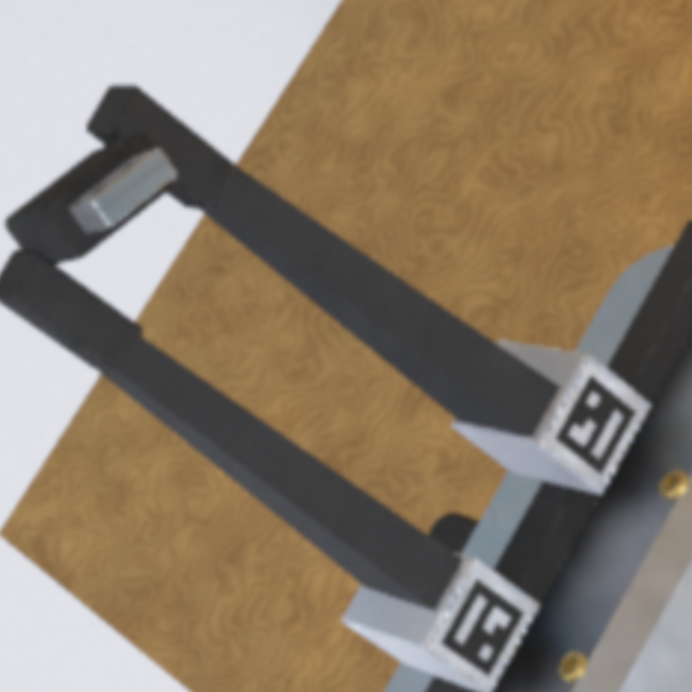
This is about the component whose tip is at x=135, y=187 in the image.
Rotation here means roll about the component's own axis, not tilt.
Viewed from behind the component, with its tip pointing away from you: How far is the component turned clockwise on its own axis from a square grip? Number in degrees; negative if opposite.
-22
